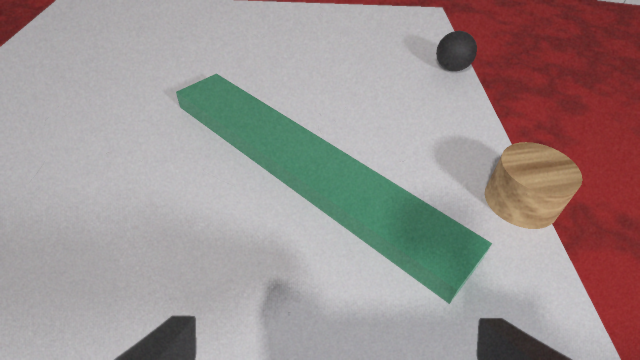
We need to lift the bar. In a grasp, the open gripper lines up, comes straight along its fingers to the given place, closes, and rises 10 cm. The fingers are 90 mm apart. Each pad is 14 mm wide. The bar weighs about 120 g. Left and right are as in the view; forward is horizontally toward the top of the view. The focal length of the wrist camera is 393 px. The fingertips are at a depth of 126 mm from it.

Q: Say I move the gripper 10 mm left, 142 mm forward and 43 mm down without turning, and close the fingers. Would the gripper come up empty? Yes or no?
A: Yes
